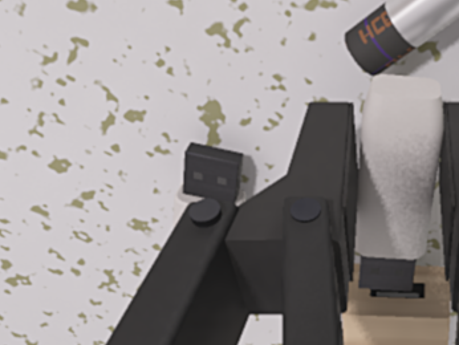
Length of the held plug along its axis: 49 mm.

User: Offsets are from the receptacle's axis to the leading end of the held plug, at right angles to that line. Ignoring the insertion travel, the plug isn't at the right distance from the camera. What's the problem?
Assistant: It's too close to the camera.

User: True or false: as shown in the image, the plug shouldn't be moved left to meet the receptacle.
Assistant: True

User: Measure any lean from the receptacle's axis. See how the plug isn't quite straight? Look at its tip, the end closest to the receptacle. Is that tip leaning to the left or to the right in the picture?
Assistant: Left

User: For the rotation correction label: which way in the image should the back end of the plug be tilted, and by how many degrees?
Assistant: Left, 4.8°

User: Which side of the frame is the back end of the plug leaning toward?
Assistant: Right

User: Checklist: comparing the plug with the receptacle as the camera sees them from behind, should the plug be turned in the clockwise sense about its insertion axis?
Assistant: Yes

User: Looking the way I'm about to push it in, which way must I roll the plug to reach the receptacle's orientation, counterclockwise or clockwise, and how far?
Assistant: Clockwise, 3.0°.
